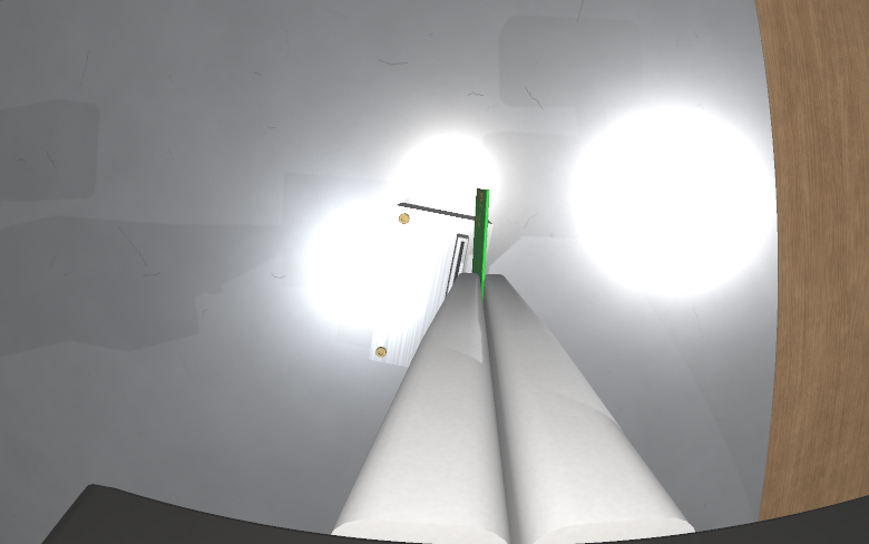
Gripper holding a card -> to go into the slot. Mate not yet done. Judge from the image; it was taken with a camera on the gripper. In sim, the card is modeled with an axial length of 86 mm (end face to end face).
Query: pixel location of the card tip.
(474, 249)

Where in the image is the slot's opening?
(451, 298)

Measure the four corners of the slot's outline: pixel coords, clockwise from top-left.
(460, 242), (464, 243), (443, 353), (439, 352)

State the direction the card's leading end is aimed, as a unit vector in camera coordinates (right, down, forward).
[-0.08, -0.06, 1.00]

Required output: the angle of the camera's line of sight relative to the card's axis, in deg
7

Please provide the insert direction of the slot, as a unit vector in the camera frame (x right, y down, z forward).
[-0.09, -0.06, 0.99]

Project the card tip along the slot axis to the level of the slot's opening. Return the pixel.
(473, 246)

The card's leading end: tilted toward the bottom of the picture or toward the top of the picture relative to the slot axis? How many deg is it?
0°

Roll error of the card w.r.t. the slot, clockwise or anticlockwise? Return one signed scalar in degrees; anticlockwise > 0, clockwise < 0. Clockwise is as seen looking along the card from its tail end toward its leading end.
8

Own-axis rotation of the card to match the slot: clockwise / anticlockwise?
clockwise

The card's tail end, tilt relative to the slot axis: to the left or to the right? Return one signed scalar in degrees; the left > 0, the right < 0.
1

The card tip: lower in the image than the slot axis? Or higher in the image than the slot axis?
higher

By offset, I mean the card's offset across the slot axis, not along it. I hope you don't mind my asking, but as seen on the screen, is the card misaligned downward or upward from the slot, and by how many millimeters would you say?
Upward, 24.3 mm
